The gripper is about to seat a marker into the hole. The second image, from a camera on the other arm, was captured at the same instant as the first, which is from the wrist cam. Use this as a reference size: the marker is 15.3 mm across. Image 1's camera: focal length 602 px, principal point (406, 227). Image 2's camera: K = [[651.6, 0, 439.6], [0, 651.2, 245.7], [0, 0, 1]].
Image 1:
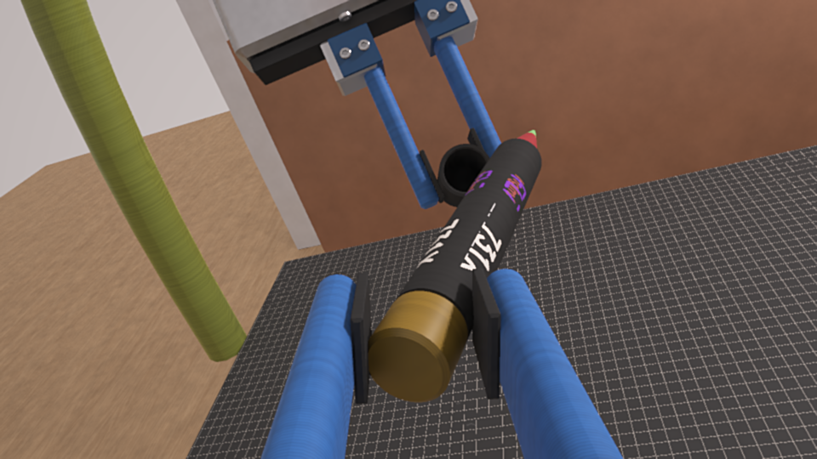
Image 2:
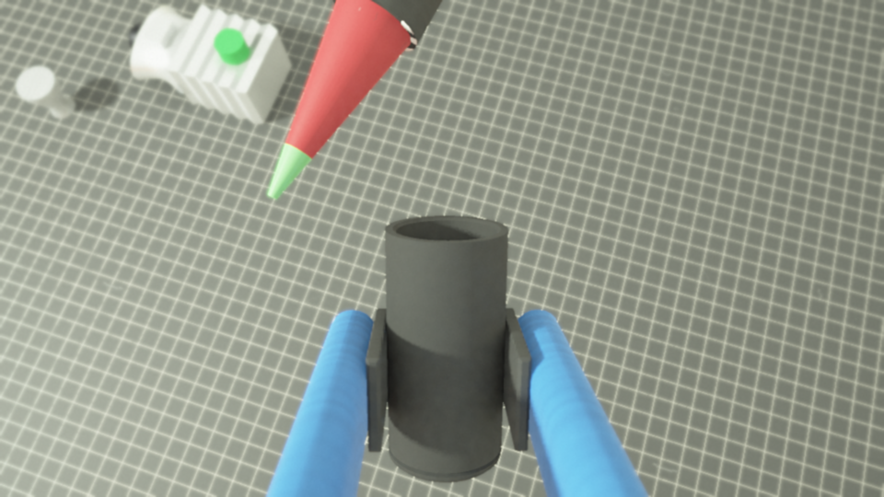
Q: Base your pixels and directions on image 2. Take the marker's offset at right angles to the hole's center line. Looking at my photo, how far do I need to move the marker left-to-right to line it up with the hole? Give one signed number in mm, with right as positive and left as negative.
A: +27 mm
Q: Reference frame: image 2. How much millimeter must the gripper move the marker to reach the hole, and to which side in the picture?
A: 27 mm to the right
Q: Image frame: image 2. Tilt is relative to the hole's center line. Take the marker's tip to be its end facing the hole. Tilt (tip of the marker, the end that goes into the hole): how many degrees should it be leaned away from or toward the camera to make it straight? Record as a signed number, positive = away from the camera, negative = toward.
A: 18°
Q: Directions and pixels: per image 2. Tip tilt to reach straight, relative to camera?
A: 18° away from the camera.
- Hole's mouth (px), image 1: (465, 170)
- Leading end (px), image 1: (533, 132)
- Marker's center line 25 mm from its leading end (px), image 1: (520, 154)
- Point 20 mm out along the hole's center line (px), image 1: (470, 160)
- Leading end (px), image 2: (272, 197)
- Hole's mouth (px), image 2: (446, 227)
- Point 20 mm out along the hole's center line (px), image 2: (447, 99)
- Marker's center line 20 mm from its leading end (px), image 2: (336, 86)
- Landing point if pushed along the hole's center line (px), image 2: (274, 231)
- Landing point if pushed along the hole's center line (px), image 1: (530, 135)
